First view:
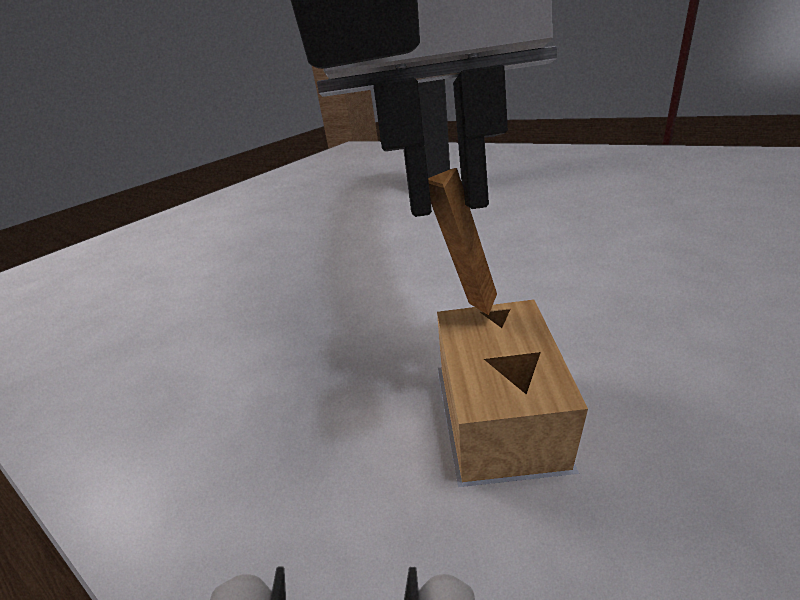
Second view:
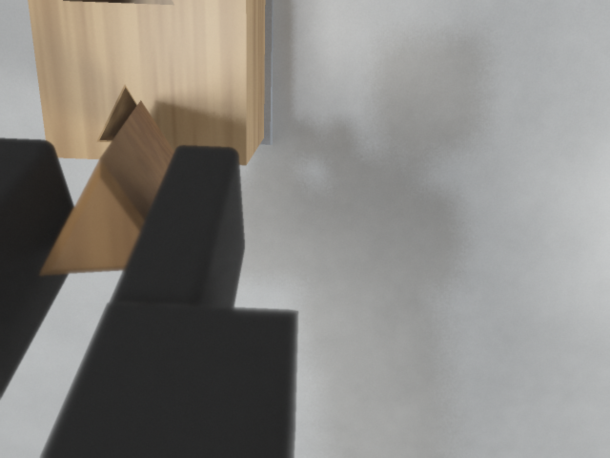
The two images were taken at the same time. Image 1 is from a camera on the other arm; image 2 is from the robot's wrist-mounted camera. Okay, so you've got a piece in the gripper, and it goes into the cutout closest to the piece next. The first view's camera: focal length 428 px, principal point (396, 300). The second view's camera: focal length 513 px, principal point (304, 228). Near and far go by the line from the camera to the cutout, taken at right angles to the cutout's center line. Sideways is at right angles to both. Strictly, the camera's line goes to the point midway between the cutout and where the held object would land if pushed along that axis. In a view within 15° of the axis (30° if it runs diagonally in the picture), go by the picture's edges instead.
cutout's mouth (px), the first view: (497, 316)
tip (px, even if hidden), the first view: (485, 305)
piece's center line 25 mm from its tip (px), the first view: (475, 276)
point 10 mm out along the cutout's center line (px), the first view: (498, 304)
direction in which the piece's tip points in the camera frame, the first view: [0.37, 0.71, 0.59]
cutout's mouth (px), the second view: (127, 123)
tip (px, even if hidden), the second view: (143, 136)
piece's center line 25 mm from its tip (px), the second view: (138, 151)
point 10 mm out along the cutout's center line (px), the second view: (116, 128)
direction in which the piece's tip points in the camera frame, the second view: [-0.23, -0.32, 0.92]
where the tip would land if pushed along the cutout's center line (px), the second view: (151, 132)
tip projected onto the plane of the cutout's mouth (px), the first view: (485, 315)

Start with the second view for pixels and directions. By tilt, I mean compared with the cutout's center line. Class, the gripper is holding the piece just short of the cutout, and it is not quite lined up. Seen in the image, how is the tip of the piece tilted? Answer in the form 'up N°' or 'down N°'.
up 6°

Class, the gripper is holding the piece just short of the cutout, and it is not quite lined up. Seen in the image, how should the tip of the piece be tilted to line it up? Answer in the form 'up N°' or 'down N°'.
down 6°

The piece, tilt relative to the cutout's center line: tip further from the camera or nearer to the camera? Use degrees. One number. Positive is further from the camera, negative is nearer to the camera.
14

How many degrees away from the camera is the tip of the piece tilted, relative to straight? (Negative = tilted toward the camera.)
14°

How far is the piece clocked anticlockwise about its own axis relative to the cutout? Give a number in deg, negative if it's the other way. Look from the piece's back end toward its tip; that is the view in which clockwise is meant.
0

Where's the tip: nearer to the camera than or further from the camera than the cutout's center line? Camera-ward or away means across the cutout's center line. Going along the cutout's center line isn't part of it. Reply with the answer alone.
nearer
